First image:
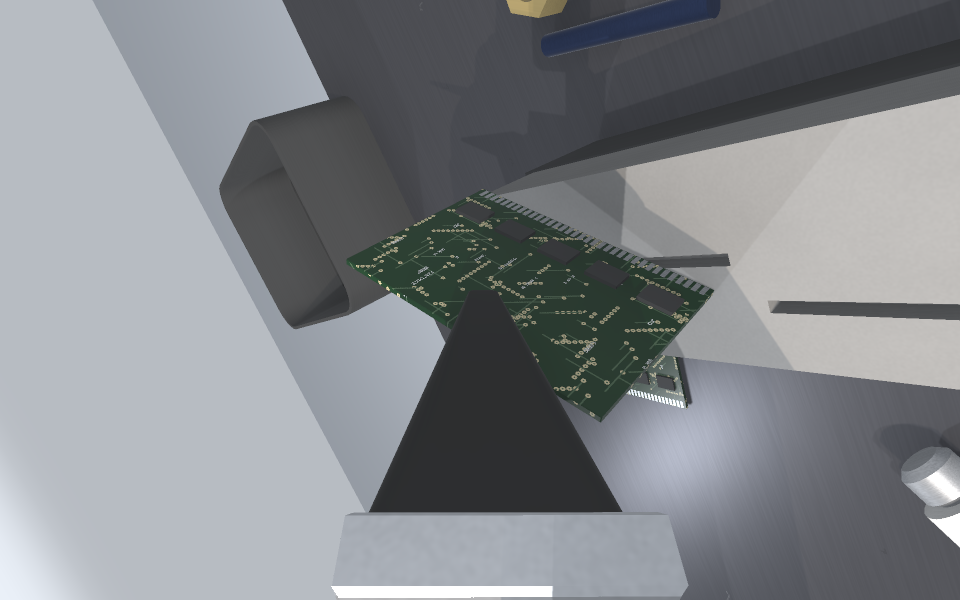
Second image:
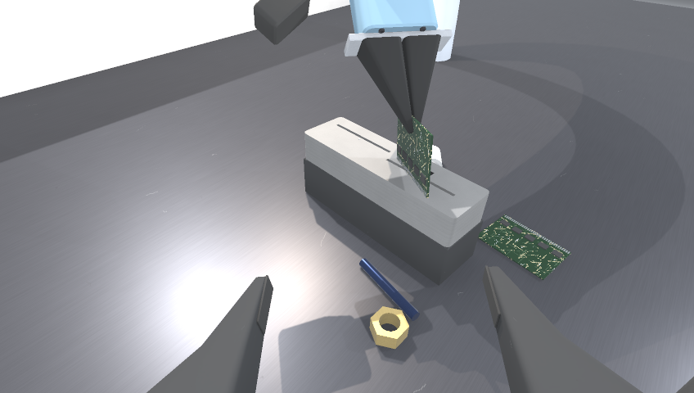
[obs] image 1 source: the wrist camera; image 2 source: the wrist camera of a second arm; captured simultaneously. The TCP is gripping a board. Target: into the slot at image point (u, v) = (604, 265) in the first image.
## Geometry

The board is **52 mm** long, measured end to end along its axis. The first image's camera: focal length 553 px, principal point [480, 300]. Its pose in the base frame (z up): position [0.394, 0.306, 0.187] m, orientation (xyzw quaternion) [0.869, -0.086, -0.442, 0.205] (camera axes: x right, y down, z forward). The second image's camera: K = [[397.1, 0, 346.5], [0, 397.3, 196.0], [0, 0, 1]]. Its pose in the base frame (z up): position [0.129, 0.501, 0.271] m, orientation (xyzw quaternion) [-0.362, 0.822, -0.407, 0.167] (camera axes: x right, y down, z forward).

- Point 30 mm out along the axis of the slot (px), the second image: [423, 146]
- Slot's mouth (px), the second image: [418, 176]
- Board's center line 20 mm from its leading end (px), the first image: [542, 266]
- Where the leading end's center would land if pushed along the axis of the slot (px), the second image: [410, 180]
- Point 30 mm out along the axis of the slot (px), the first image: [530, 312]

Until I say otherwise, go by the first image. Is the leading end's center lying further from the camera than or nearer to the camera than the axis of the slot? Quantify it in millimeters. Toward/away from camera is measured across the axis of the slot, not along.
4.2 mm nearer

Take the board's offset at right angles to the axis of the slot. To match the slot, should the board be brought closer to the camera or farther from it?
Farther
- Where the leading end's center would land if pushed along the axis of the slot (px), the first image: [595, 229]

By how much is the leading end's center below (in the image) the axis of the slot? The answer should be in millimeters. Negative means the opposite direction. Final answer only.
-9.5

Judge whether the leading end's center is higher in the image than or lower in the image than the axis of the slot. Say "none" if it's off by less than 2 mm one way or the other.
Higher
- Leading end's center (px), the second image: [411, 176]
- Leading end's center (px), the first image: [585, 235]
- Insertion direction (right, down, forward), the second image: [-0.02, 0.79, 0.61]

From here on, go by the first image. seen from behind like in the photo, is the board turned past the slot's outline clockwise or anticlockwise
clockwise

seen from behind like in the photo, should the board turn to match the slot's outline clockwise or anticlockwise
anticlockwise

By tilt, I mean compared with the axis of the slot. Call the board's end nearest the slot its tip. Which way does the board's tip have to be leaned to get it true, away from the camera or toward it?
Toward
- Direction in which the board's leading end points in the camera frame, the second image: [0.04, 0.85, 0.53]
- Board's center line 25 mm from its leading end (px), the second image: [412, 149]

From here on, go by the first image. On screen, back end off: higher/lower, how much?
Lower, 4°

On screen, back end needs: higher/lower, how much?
Higher, 4°
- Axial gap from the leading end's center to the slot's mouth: 4.2 mm
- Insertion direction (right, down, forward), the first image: [0.73, -0.43, 0.53]

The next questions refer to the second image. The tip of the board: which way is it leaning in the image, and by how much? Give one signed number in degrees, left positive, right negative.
-5°

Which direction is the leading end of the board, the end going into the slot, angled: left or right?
right

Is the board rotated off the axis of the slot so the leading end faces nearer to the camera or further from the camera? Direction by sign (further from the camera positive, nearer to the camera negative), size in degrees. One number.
-5
